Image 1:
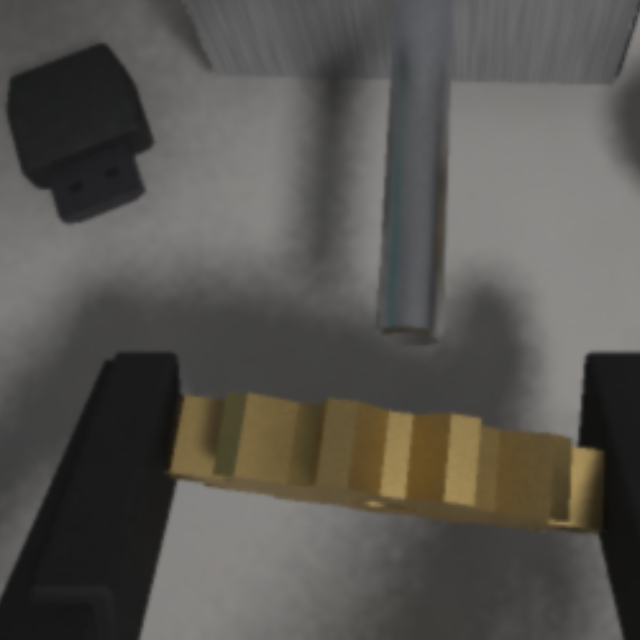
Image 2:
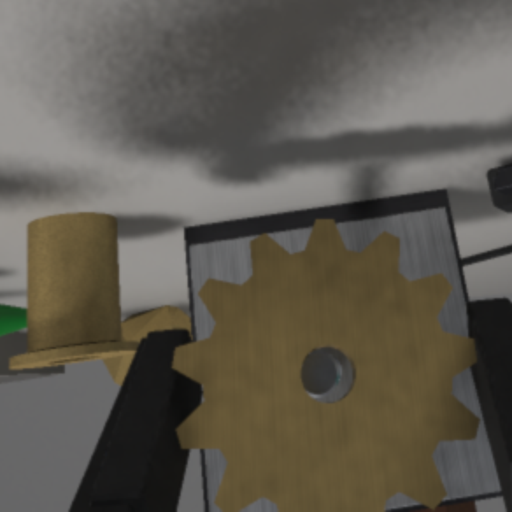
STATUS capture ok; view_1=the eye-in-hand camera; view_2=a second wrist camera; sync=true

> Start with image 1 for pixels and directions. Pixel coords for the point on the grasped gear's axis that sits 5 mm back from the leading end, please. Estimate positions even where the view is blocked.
[383, 480]
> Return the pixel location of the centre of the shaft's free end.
[409, 339]
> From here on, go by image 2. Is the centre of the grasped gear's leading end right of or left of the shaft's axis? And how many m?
right, 0.0019 m
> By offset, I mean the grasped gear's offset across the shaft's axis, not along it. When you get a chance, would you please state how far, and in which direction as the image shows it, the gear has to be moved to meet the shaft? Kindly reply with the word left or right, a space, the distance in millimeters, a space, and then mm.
left 1.9 mm
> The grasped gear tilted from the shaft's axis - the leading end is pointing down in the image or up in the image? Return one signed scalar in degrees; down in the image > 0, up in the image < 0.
2
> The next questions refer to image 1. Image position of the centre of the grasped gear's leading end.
[388, 432]
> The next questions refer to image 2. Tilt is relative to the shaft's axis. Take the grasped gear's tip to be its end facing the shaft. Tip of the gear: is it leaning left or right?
Left.
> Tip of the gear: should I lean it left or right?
Right.
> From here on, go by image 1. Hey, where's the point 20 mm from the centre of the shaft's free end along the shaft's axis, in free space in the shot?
[401, 526]
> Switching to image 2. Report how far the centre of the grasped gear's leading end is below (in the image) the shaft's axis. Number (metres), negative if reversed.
0.0000
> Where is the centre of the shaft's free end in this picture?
[317, 373]
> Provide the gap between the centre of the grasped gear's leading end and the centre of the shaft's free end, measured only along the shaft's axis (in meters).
0.0105 m
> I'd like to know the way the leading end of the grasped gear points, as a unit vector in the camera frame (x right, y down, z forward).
[-0.04, 0.38, 0.92]
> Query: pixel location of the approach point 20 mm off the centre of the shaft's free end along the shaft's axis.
[312, 375]
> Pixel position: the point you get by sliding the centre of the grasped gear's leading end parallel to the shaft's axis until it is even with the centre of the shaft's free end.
[328, 373]
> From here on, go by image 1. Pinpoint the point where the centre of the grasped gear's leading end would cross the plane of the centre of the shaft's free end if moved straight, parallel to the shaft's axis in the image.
[393, 338]
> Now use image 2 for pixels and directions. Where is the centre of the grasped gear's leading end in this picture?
[326, 374]
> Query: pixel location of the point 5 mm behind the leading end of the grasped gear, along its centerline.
[327, 373]
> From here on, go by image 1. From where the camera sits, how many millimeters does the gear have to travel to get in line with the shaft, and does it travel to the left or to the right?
1.9 mm, to the right
